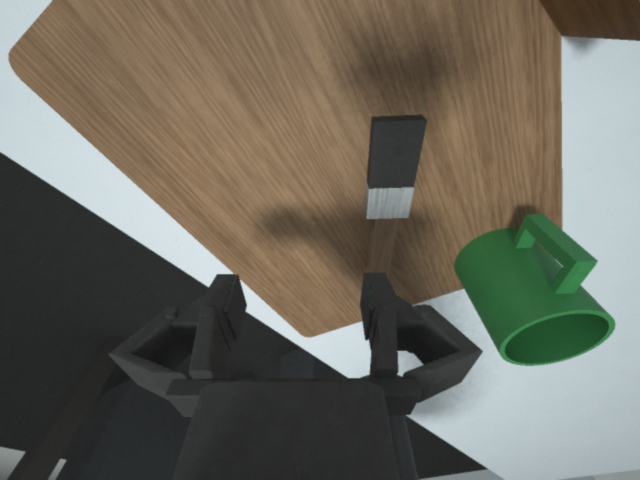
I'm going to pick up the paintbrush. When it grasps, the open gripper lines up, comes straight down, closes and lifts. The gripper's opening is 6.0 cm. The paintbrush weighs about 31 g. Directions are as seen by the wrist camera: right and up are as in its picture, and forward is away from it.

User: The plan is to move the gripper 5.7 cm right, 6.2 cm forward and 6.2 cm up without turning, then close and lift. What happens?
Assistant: It's held firmly, and lifts cleanly.

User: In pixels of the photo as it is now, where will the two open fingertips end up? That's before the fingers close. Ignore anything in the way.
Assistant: (345, 190) and (426, 189)

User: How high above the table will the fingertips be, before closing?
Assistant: 0.7 cm
